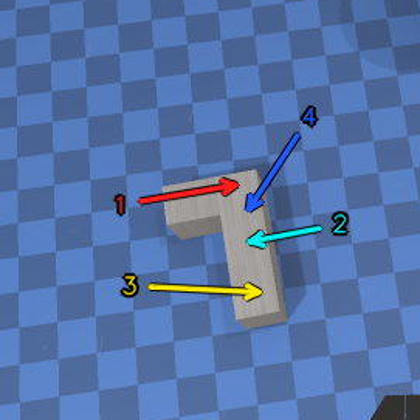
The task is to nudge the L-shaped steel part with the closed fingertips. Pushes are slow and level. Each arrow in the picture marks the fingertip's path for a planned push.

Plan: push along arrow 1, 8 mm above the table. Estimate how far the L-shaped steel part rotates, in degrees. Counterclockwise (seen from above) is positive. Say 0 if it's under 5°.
-28
